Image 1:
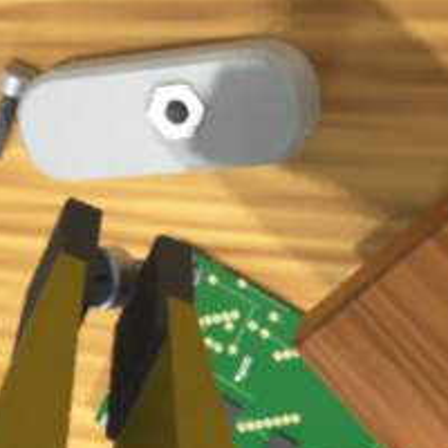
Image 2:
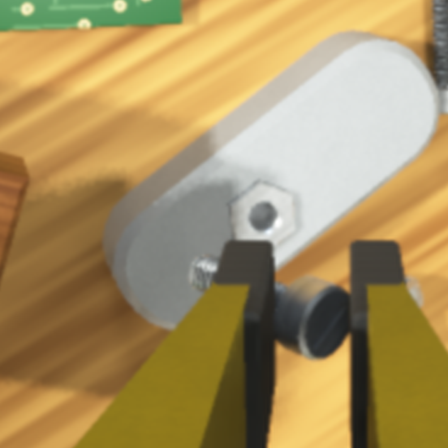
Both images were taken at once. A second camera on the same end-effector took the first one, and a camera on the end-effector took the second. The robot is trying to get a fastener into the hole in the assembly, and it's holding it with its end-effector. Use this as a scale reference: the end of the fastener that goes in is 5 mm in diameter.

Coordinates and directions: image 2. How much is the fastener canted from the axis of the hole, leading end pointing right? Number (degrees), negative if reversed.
-27.9

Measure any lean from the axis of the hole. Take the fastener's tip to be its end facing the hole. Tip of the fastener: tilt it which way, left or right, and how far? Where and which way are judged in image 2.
27.9° to the right

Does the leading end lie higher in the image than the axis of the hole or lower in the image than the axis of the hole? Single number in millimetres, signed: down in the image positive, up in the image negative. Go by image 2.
-8

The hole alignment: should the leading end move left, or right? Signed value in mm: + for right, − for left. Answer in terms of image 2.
21

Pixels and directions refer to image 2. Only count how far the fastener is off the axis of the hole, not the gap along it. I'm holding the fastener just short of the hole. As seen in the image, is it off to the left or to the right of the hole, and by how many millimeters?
To the left, 21 mm

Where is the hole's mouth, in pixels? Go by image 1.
[176, 112]

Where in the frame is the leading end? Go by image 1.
[190, 270]

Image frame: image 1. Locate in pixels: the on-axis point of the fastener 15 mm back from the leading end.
[129, 275]

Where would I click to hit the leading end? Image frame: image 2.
[202, 271]

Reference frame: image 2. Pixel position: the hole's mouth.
[264, 217]

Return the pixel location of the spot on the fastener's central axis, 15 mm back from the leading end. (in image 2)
[282, 305]

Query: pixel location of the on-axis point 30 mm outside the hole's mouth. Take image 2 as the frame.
[318, 274]

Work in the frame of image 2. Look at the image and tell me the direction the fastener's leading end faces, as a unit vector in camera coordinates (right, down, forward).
[-0.74, -0.24, 0.63]

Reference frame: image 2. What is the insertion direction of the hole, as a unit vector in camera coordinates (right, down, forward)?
[-0.34, -0.29, 0.90]

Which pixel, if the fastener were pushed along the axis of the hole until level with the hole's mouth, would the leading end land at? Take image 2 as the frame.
[143, 185]

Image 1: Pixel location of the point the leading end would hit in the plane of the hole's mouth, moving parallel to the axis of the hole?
[249, 192]
